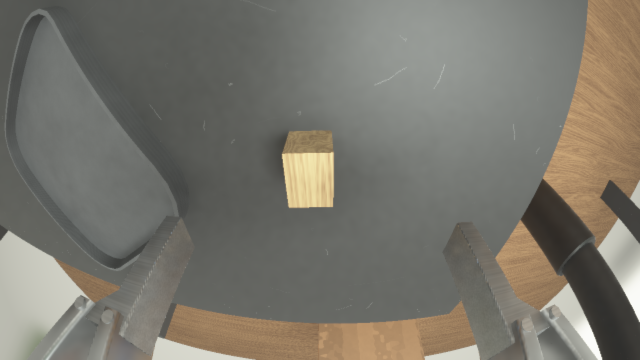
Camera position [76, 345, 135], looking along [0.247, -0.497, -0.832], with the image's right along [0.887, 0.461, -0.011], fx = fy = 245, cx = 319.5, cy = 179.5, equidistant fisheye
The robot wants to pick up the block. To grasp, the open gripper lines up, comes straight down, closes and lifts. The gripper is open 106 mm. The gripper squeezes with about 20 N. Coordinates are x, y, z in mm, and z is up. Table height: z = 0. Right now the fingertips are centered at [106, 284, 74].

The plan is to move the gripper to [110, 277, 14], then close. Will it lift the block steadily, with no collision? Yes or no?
Yes

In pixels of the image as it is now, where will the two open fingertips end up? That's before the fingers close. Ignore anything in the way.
[233, 171] and [407, 175]

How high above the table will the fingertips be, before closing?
14 mm
